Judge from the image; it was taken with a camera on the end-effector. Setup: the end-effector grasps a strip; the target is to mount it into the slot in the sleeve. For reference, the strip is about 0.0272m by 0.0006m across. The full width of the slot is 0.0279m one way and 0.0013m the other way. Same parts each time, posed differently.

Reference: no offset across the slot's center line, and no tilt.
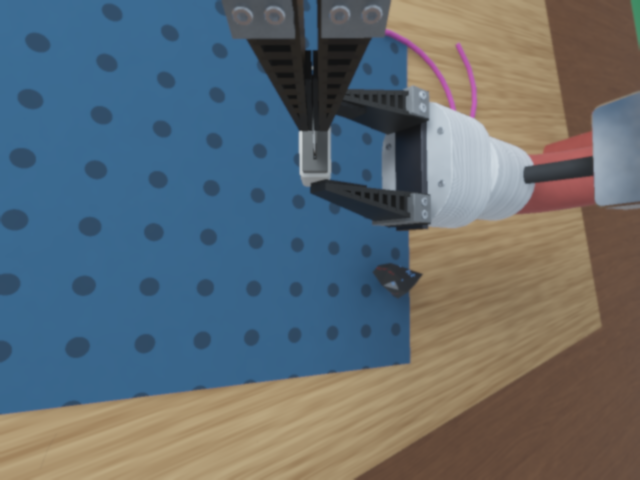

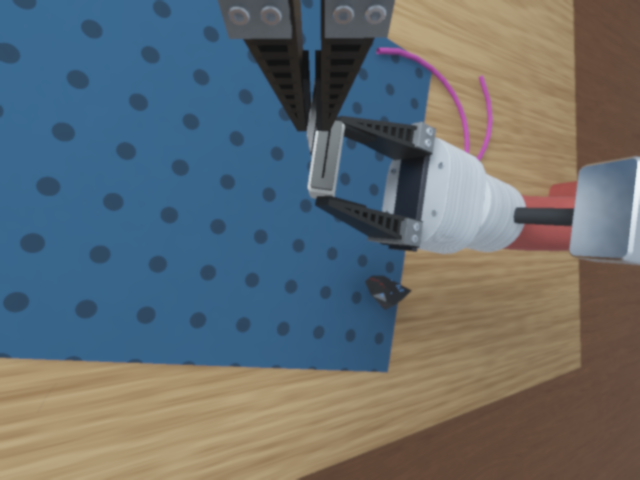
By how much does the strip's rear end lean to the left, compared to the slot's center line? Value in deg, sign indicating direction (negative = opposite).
1

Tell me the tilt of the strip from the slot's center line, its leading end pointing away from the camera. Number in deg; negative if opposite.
0

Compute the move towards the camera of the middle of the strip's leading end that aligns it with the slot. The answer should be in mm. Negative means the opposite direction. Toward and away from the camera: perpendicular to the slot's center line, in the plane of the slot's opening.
4.5

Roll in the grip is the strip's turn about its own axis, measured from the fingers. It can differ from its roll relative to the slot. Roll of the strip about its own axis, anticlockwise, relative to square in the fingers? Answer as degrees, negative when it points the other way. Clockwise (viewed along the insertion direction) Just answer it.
-8

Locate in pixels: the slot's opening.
(326, 153)

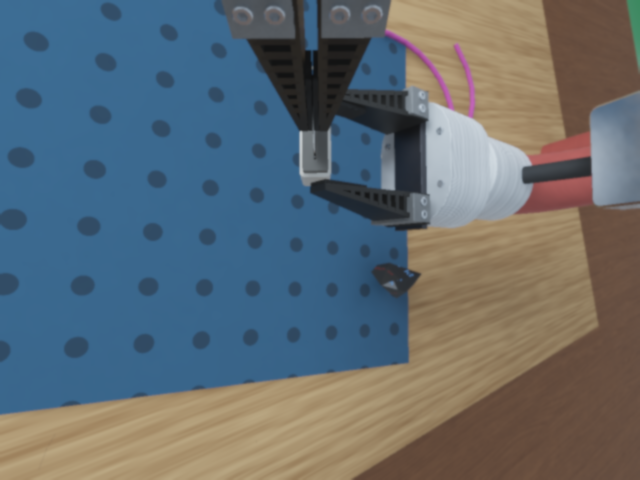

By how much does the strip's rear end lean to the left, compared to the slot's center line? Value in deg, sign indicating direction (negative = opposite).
0

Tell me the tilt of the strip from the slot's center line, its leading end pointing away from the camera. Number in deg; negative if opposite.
0

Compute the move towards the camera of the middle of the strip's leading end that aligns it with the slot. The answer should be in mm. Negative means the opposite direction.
-0.2

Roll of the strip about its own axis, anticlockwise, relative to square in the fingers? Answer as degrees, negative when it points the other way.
0

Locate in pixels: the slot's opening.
(315, 131)

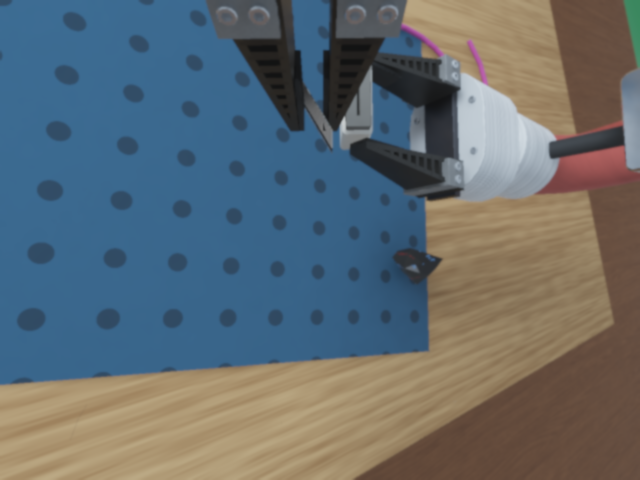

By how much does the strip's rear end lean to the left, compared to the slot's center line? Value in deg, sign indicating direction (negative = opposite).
1

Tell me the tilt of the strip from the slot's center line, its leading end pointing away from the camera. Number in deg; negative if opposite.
3

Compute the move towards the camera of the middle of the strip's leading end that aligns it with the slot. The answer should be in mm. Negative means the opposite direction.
-25.7

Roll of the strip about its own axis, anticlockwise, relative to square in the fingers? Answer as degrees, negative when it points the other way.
30

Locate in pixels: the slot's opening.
(358, 89)

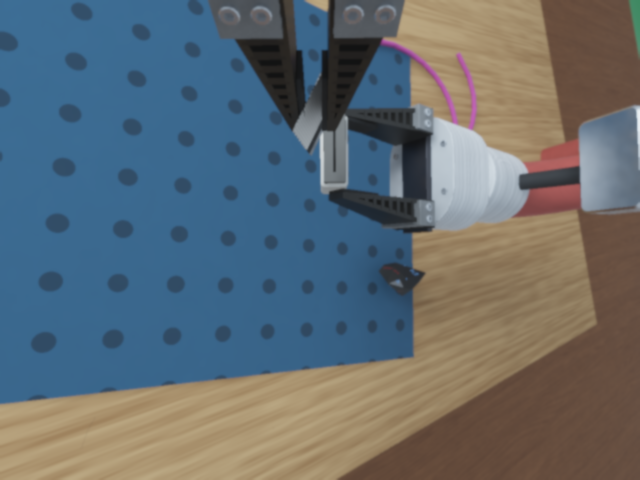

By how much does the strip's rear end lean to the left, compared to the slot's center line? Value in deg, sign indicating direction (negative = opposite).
9

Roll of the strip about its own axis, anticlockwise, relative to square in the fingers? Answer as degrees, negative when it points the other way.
-27

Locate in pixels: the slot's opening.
(334, 147)

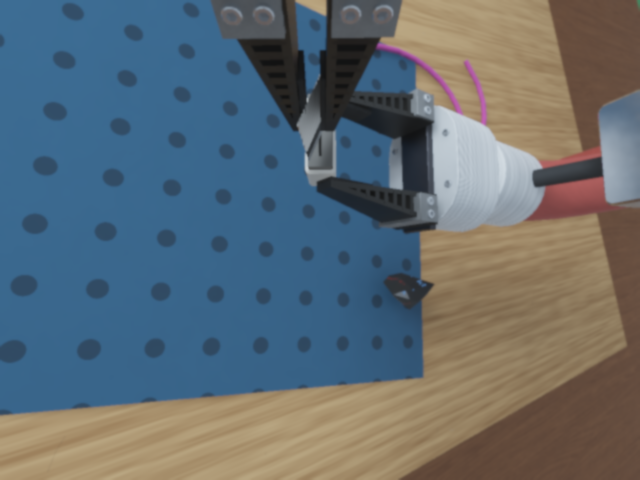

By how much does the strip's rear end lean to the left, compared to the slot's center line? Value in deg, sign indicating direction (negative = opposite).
2

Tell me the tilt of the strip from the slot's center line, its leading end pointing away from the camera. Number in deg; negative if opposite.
-5

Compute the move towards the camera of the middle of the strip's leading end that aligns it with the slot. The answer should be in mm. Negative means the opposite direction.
-6.2

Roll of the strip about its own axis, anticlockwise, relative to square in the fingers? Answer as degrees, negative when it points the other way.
-23

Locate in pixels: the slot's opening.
(320, 129)

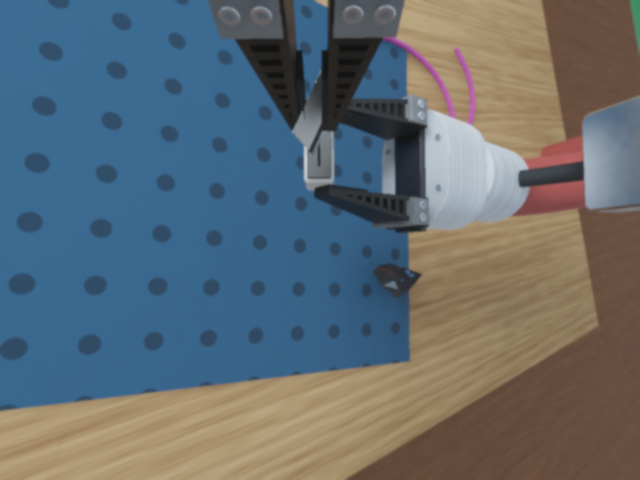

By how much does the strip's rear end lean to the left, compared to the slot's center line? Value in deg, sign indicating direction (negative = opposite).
12

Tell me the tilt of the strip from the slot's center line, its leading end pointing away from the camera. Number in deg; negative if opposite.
0

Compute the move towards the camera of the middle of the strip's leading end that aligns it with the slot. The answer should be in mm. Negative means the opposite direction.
0.8

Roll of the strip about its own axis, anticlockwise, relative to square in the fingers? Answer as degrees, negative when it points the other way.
-26

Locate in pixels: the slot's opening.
(318, 140)

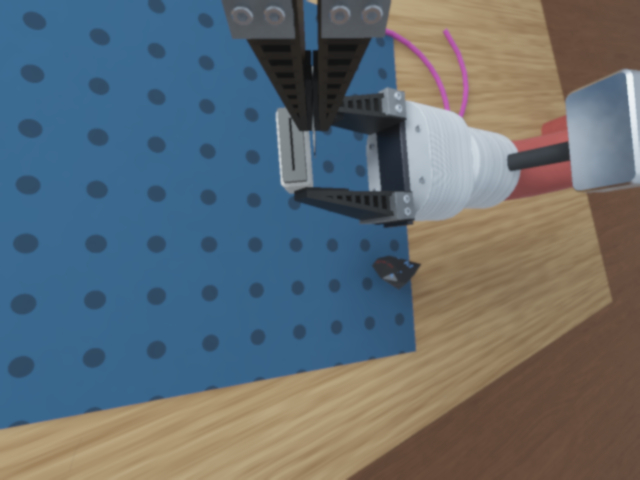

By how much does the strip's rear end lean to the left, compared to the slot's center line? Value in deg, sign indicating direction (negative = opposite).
-2

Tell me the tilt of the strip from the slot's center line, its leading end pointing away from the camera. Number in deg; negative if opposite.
-1

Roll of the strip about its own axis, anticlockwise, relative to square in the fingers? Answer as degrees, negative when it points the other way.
0

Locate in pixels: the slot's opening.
(291, 144)
